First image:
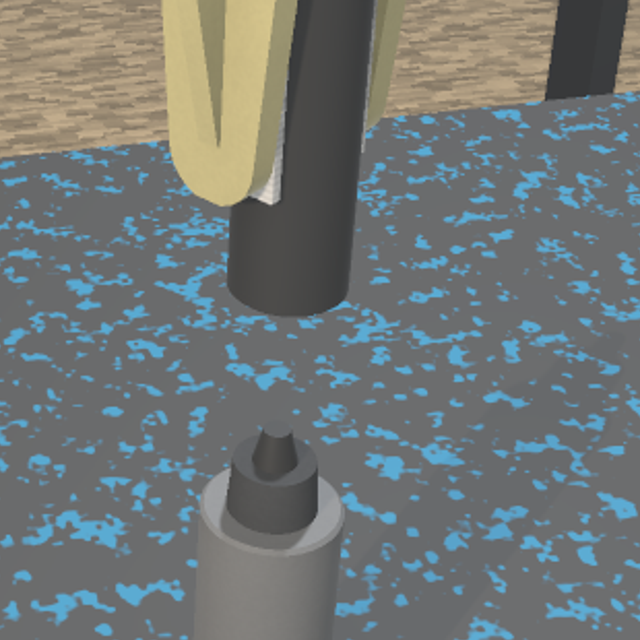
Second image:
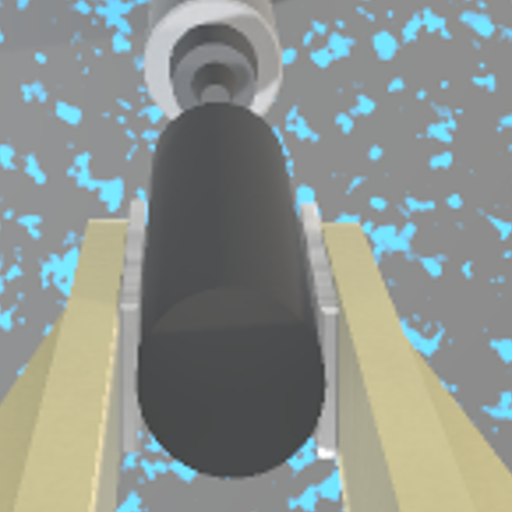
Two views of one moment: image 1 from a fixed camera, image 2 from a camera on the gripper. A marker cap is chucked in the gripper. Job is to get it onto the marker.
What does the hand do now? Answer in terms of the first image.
It's lined up and straight, so push it straight on.
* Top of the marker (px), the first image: (277, 428)
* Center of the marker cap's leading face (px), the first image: (287, 284)
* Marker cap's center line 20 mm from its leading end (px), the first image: (296, 151)
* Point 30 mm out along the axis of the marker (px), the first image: (290, 242)
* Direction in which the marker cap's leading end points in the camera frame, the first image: [-0.01, 0.89, 0.46]
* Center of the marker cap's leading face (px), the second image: (219, 168)
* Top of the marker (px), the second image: (215, 98)
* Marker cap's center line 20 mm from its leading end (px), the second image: (223, 247)
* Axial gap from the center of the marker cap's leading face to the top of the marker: 24 mm
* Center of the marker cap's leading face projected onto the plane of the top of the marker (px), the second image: (215, 98)
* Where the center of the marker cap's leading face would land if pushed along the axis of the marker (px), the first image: (277, 428)
